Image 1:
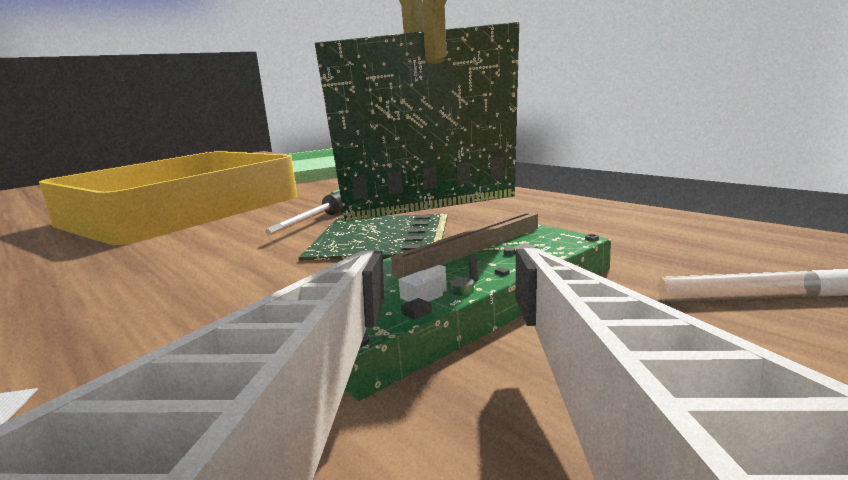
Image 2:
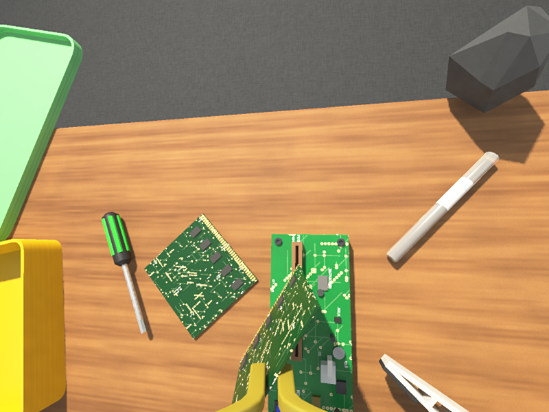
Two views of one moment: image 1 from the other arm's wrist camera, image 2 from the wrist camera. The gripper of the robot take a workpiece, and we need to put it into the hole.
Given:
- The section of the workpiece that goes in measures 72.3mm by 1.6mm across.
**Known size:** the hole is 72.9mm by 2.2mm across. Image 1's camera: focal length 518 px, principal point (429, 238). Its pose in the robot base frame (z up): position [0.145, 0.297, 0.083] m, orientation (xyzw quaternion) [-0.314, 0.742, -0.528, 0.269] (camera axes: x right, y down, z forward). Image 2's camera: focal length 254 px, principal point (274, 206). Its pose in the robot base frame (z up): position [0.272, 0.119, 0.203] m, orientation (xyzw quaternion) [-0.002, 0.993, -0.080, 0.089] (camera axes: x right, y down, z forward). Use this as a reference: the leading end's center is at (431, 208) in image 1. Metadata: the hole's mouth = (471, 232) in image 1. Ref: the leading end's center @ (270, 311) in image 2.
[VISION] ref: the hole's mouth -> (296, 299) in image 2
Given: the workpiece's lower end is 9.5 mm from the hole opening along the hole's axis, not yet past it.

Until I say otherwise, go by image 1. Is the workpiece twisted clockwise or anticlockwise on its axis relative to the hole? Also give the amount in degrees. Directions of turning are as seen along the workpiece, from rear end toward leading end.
clockwise, 31 degrees
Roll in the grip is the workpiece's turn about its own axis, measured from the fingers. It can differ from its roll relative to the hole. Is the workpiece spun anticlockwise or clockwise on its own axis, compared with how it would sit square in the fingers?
clockwise
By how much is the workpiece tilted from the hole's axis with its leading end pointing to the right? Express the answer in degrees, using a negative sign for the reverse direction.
-1
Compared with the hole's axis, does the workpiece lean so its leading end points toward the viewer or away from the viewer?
away
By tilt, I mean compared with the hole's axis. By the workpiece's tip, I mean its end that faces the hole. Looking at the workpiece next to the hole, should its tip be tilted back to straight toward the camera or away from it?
Its tip should be tilted back toward the camera.
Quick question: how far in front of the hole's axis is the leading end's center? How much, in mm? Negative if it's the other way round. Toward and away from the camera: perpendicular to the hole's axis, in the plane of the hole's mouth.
-7.1
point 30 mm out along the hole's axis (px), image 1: (468, 159)
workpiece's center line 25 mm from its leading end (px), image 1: (427, 152)
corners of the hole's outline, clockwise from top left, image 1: (402, 255), (525, 213), (529, 214), (405, 256)
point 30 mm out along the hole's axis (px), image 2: (291, 309)
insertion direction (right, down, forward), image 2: [0.18, 0.16, 0.97]
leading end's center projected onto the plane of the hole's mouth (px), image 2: (273, 308)
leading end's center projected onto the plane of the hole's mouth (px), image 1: (432, 230)
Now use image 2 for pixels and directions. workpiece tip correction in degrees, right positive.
10
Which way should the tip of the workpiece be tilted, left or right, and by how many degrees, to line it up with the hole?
Right, 10 degrees
